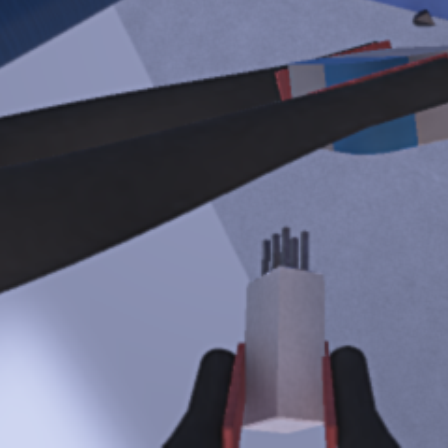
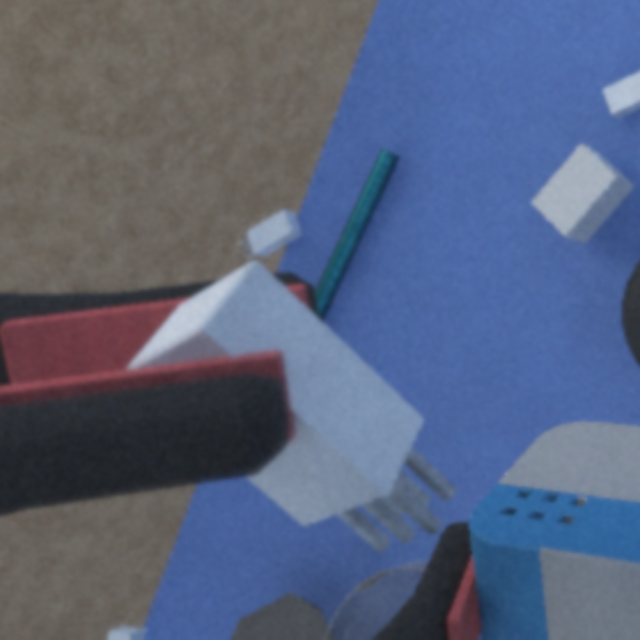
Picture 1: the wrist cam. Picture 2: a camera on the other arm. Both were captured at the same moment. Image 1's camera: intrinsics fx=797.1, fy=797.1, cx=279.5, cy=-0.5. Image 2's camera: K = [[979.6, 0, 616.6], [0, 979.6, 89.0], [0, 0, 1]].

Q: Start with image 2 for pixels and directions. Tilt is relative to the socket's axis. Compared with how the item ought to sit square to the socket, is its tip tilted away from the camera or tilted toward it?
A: Away from the camera

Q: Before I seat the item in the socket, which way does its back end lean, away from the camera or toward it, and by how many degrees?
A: Toward the camera, by 6 degrees.
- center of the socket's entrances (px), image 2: (544, 505)
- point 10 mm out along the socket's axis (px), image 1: (384, 200)
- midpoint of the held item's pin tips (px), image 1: (285, 236)
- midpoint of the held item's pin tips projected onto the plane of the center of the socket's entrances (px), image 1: (277, 169)

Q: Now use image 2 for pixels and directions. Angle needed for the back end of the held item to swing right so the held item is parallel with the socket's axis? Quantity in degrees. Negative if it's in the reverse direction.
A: +35

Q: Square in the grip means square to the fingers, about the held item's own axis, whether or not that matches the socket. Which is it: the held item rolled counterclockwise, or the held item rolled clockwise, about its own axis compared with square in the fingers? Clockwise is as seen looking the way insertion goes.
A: clockwise
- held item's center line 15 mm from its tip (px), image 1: (283, 331)
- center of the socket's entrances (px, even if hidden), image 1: (377, 146)
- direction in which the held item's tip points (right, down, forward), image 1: [0.02, -0.81, 0.59]
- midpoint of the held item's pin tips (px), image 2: (417, 520)
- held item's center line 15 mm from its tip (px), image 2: (302, 416)

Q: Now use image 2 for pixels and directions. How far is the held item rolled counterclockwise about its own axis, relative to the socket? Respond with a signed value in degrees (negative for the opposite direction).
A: -1

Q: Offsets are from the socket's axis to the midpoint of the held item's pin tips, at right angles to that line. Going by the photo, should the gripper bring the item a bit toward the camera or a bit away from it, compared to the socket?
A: A bit away from the camera, 17.7 mm.

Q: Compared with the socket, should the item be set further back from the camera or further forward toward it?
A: Further back
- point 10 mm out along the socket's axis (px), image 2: (535, 422)
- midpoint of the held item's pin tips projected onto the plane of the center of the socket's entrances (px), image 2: (431, 631)

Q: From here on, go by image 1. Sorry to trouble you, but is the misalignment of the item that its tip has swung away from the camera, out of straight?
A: Yes

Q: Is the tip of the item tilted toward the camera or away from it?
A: away
